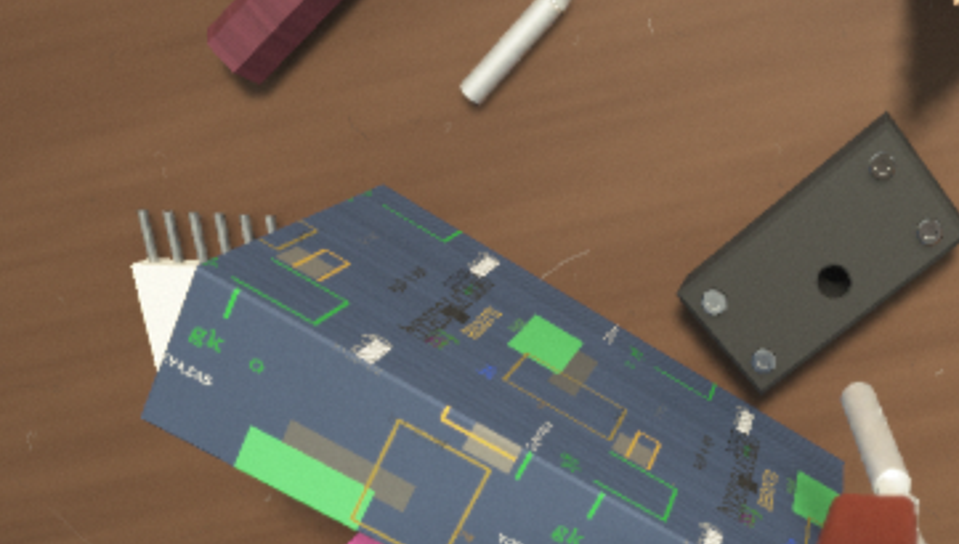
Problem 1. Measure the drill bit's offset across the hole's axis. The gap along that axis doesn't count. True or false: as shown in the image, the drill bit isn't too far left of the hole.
True
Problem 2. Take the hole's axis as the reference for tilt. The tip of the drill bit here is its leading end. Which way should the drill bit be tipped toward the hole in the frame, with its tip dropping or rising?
dropping
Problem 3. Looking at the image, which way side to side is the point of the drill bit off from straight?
Left
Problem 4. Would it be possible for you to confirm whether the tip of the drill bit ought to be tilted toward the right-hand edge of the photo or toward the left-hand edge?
It ought to be tilted toward the right-hand edge.
